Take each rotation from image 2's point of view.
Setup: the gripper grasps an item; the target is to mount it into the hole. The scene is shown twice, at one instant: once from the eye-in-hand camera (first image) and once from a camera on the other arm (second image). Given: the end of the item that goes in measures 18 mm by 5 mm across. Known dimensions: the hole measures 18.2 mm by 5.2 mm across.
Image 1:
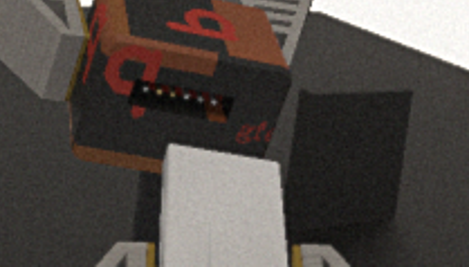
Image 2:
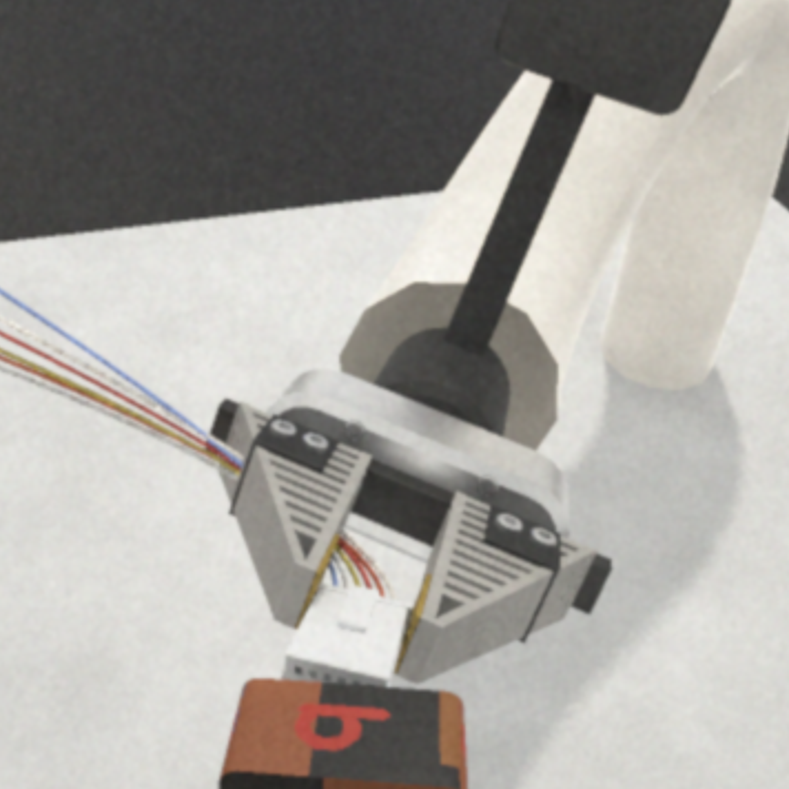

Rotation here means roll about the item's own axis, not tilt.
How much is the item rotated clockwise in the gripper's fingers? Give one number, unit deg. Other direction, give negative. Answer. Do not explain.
-12
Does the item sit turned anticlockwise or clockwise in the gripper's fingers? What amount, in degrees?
12° anticlockwise
